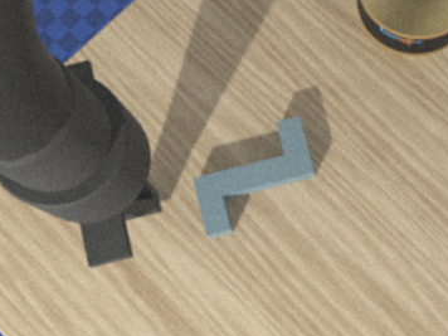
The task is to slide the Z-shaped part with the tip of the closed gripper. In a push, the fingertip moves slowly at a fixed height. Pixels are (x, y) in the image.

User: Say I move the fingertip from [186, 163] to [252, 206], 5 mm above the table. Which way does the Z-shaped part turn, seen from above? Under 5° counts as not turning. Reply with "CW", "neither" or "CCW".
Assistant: CCW
